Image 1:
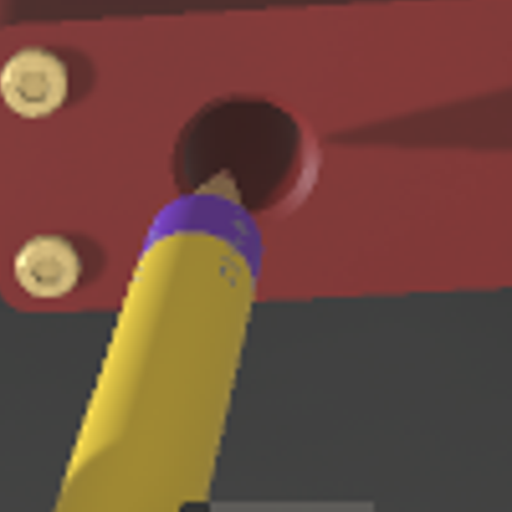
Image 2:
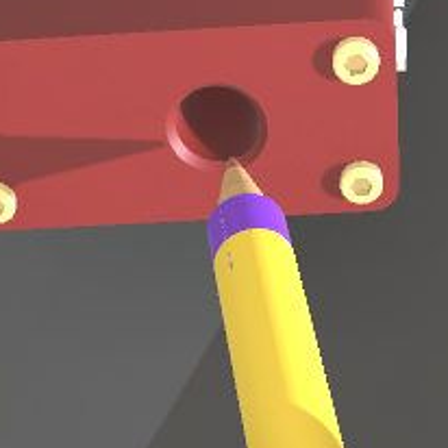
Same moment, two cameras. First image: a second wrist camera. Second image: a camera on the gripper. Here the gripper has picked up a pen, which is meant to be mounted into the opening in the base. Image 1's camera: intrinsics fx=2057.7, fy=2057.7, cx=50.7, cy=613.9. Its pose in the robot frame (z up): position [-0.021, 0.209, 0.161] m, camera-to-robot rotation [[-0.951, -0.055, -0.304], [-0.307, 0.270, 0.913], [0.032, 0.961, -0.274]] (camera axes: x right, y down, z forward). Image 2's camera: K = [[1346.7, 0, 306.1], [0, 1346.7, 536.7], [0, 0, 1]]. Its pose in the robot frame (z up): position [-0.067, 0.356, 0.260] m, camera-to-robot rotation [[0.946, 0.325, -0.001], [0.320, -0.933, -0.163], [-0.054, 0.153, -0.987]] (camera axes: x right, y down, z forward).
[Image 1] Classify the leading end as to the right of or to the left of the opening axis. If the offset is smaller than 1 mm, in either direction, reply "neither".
Left
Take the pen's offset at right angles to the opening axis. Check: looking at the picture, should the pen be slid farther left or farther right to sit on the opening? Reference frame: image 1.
Farther right
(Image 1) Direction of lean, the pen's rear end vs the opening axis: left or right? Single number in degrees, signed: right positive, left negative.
-10
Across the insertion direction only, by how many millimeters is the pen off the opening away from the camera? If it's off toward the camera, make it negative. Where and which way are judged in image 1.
-1.6 mm
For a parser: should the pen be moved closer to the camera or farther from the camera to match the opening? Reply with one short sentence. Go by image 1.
It should be moved farther from the camera.
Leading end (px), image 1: [225, 174]
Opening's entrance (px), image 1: [245, 162]
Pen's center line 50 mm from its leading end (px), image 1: [150, 438]
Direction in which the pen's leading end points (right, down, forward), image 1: [0.18, -0.57, 0.80]
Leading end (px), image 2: [231, 160]
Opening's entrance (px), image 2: [216, 129]
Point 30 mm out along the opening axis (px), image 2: [203, 259]
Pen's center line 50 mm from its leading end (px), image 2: [283, 396]
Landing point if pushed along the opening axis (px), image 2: [233, 136]
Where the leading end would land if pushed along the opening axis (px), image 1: [222, 150]
